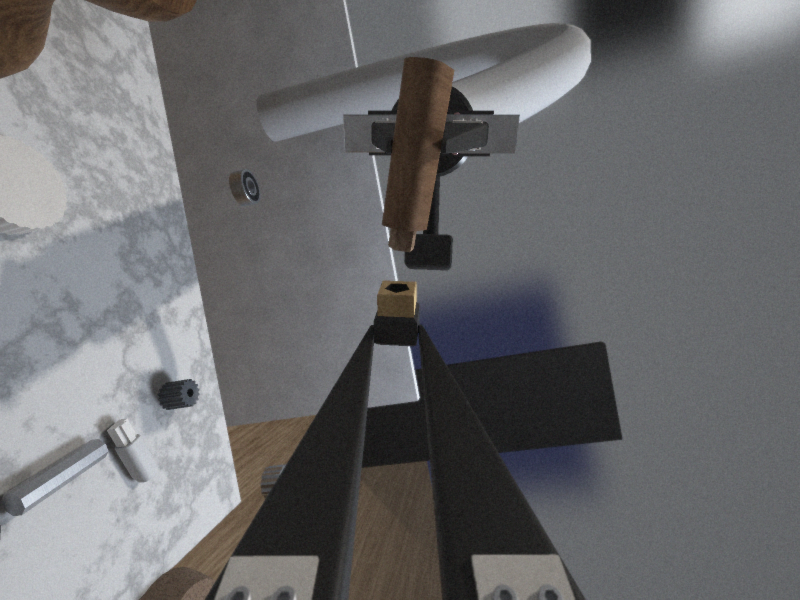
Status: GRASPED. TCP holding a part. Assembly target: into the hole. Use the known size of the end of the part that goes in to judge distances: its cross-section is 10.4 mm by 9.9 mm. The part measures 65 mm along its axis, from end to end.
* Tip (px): (401, 248)
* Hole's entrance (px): (397, 287)
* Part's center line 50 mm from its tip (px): (422, 111)
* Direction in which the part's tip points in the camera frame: [-0.15, 0.93, 0.33]
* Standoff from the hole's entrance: 18.5 mm
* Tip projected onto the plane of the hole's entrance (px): (401, 291)
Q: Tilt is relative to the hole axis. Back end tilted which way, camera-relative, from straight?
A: Away from the camera.
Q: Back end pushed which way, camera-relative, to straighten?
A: Toward the camera.
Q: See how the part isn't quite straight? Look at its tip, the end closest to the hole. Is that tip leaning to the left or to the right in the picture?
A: Left
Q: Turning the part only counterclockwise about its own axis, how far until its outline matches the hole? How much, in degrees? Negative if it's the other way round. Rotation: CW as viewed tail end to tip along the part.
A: 26
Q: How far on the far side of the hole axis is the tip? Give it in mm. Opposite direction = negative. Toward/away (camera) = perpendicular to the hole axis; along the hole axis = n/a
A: -4.2
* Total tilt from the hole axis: 10°
